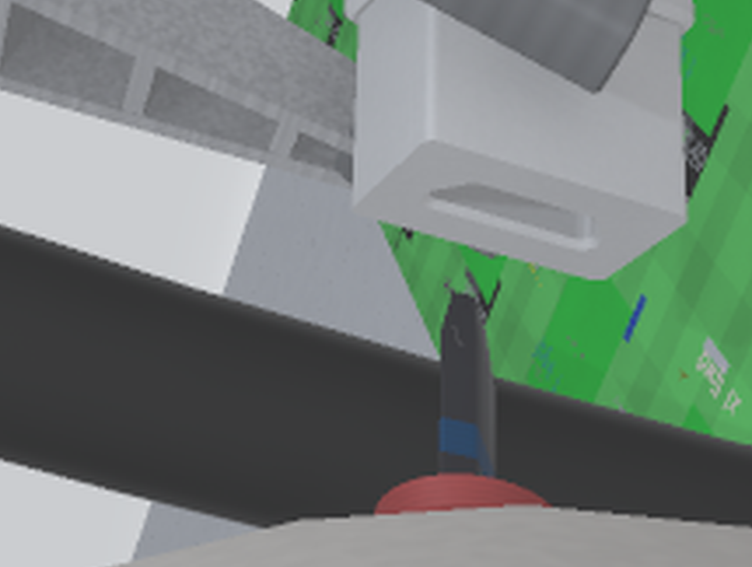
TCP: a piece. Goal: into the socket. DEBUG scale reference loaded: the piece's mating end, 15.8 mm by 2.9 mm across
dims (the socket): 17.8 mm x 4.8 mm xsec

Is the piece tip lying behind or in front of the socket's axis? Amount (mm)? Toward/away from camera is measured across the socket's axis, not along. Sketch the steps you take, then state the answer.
Tip at (470, 315), socket at (519, 215)
Gap along the axis ≈ 11.8 mm
Pushed straight in, it lands at (471, 200)
Its miss has a component of 14.5 px toward the viewer
Scale that way ≈ 5.23 px/mm
Offset = 14.5 / 5.23 = 2.8 mm
Final answer: in front, 2.8 mm

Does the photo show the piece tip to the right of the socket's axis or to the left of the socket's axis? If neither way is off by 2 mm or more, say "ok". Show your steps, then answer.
Tip at (470, 315), socket at (519, 215)
Gap along the axis ≈ 11.8 mm
Pushed straight in, it lands at (471, 200)
Its miss has a component of 48.4 px to the left
Scale that way ≈ 10.72 px/mm
Offset = 48.4 / 10.72 = 4.5 mm
Final answer: left

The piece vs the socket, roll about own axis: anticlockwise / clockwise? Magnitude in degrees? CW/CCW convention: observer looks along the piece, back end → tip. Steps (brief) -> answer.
Across its tip, its midline runs from (460, 316) to (480, 314)
Matched to the socket, that would run from (465, 319) to (475, 311)
So it's rolled about 51° clockwise
Final answer: clockwise, 51°
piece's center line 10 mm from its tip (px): (470, 417)
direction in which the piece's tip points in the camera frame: [0.01, -0.91, 0.41]
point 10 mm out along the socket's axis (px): (520, 310)
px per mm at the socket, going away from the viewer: 5.2
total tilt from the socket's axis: 0°
